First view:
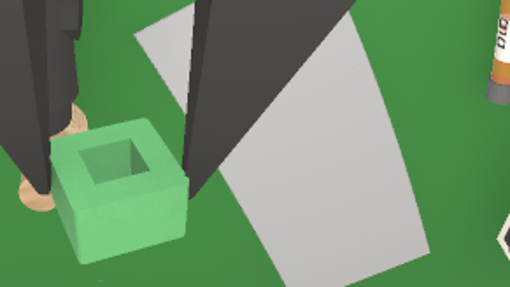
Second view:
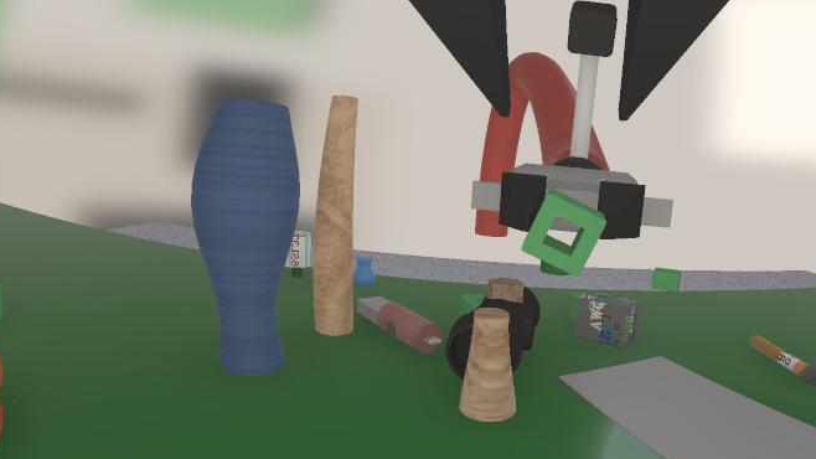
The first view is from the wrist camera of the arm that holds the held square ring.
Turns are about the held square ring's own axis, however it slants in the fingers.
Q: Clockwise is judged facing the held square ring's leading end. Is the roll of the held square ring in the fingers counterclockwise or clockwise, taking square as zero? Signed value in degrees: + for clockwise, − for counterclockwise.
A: 21
